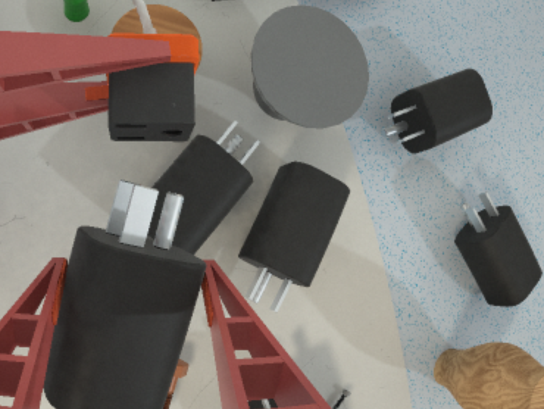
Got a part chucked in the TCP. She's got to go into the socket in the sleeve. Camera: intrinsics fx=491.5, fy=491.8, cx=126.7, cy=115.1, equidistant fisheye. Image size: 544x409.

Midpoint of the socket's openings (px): (150, 132)
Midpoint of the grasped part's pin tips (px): (156, 188)
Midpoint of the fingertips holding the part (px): (133, 265)
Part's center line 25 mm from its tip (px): (131, 279)
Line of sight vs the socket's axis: 75 deg
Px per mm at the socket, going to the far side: 0.9
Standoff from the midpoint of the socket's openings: 14.6 mm
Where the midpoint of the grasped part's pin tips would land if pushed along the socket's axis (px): (156, 134)
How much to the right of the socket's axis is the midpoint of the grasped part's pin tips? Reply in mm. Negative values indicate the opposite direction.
+1.5
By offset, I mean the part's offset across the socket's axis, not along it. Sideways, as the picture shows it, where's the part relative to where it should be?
Too far right
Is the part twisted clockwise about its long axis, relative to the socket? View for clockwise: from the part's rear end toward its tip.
Yes
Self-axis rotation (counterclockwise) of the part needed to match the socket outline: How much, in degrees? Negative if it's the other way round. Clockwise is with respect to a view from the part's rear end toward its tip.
+20
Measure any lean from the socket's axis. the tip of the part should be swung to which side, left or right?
left
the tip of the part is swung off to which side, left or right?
right
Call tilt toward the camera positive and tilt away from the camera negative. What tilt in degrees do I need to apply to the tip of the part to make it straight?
-9°
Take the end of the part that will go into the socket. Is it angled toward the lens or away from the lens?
Toward the lens
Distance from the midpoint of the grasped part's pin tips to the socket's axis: 2.7 mm
